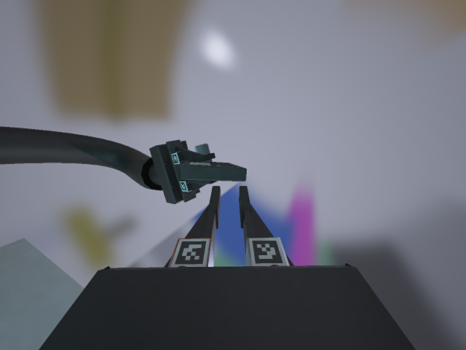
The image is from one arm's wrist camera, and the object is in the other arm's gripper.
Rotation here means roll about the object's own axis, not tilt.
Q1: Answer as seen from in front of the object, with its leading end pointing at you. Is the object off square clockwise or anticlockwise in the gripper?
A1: Clockwise

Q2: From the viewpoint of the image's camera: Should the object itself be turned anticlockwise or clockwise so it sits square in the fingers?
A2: Anticlockwise
